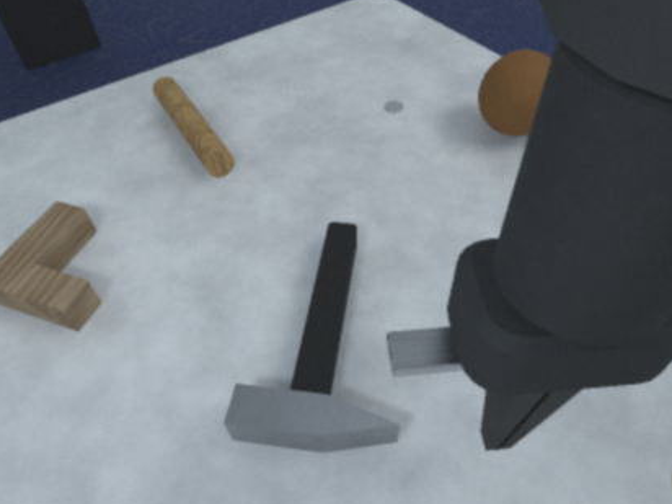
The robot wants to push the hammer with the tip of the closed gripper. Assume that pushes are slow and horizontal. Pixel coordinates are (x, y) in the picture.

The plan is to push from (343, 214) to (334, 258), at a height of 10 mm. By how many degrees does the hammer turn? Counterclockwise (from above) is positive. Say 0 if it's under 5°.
0

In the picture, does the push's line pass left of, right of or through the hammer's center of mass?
Through it

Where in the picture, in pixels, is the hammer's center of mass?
(301, 408)

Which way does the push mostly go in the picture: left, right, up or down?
down
